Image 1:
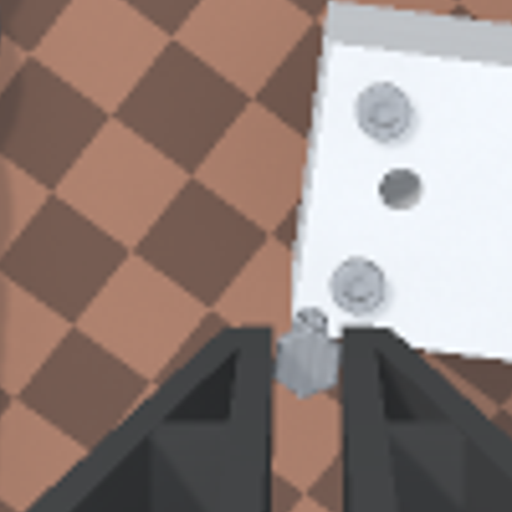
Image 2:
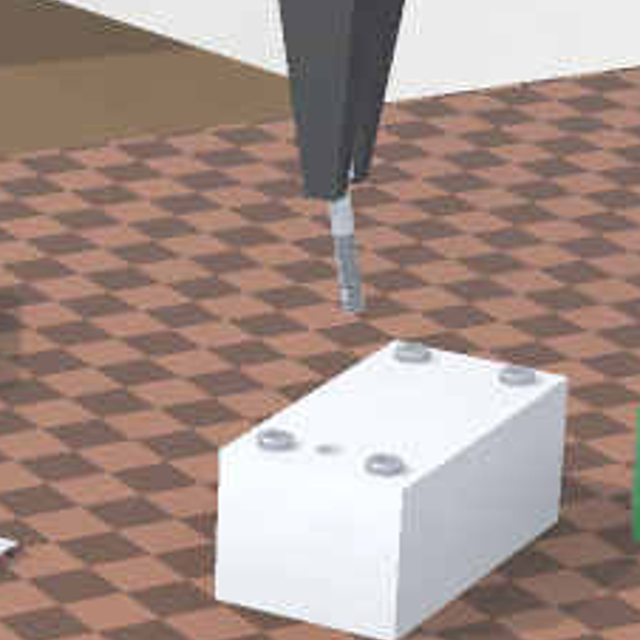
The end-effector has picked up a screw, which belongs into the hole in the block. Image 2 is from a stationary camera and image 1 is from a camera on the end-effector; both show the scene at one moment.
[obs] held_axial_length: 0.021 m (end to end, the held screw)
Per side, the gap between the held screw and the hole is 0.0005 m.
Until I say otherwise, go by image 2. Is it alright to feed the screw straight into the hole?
No. Tilt the screw's tail end 10 deg to the right and 3 deg nearer to the camera, pivoting on its leading end. Move the screw 2.2 mm to the left and 9.5 mm further from the camera. Then slide it straight in.
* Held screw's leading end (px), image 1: [310, 323]
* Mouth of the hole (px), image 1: [401, 189]
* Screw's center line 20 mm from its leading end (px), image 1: [307, 362]
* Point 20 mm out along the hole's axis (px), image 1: [410, 251]
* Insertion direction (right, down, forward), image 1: [0.00, -0.26, 0.96]
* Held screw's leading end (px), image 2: [353, 309]
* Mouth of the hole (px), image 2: [330, 450]
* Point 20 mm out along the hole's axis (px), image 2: [337, 310]
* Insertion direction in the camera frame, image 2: [-0.02, 0.92, 0.40]
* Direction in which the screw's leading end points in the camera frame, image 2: [0.14, 0.93, 0.34]
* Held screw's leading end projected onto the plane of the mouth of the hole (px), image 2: [345, 476]
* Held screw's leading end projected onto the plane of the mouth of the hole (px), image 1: [309, 243]
